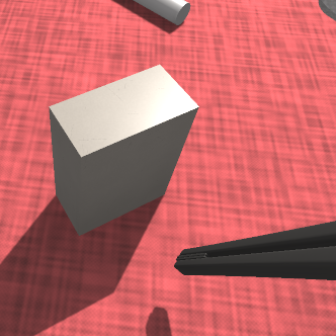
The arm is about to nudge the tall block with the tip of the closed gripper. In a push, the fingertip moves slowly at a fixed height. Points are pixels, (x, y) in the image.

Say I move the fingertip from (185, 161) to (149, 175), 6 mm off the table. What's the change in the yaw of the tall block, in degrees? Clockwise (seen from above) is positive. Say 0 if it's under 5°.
0
